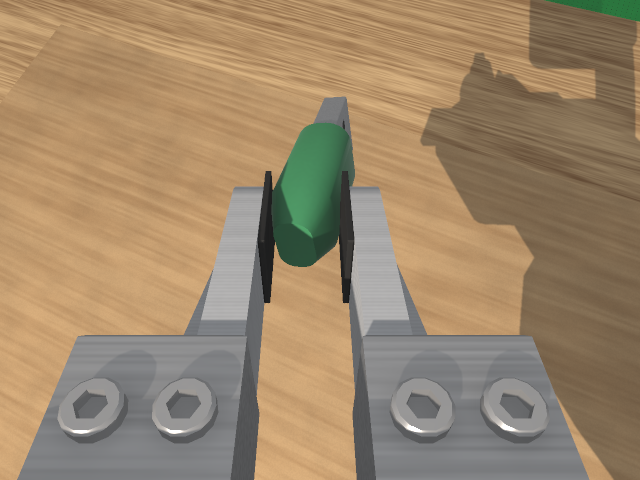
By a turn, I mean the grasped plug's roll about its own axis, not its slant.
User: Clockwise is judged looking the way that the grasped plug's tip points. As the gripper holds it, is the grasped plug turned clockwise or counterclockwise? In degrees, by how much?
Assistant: 10° counterclockwise
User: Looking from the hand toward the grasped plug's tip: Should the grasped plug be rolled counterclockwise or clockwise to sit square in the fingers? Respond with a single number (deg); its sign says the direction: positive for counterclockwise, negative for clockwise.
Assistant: -10
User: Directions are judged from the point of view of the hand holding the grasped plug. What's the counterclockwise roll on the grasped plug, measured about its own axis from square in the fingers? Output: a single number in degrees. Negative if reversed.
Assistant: +10
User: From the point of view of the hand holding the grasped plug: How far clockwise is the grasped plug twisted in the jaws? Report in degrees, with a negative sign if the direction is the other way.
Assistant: -10
